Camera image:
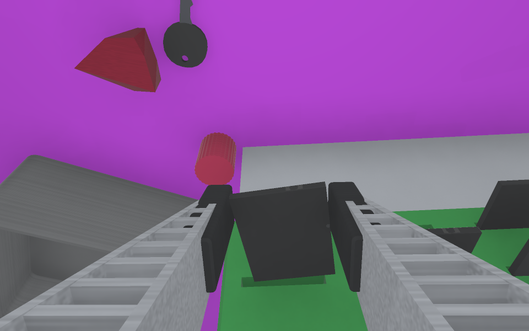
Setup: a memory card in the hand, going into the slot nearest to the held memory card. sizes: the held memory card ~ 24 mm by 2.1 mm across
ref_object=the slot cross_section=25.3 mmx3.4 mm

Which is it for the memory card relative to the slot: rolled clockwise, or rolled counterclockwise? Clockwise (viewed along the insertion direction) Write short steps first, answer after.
Across its leading end, its midline runs from (254, 279) to (334, 271)
Matched to the slot, that would run from (254, 280) to (334, 270)
So it's rolled about 2° clockwise
=> Clockwise

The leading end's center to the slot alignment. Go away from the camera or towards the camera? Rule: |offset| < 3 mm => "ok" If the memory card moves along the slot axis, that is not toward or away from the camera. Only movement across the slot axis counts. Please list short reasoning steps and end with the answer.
Leading end at (294, 275), slot at (283, 280)
Gap along the axis ≈ 1.9 mm
Pushed straight in, it lands at (294, 279)
Its miss has a component of 1.5 px away from the camera
Scale that way ≈ 2.93 px/mm
Offset = 1.5 / 2.93 = 0.5 mm
=> ok

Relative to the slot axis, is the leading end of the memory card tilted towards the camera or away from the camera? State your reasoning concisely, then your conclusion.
Leading end at (294, 275)
30 mm back along its center line: (277, 196)
If it were straight, that would be at (294, 201)
The difference has a component of 6.2 px away from the camera
At about 2.78 px/mm, that's 6.2 / 2.78 = 2.2 mm
Its tail end leans asin(2.2 / 30) = 4° that way, so its leading end points towards the camera
=> Towards

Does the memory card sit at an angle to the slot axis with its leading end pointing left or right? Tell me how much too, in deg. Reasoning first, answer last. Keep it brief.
Leading end at (294, 275)
30 mm back along its center line: (277, 196)
If it were straight, that would be at (294, 201)
The difference has a component of 17.3 px left
At about 4.09 px/mm, that's 17.3 / 4.09 = 4.2 mm
Its tail end leans asin(4.2 / 30) = 8° that way, so its leading end points right
=> Right, 8°
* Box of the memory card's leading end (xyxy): [254, 268, 335, 282]
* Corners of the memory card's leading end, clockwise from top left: (254, 276), (334, 268), (335, 274), (254, 282)
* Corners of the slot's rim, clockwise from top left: (241, 277), (324, 273), (326, 283), (241, 287)
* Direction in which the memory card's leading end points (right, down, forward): [0.19, 0.83, 0.52]
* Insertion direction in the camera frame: [0.05, 0.80, 0.60]
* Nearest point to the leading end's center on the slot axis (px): (283, 276)
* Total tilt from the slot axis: 9°
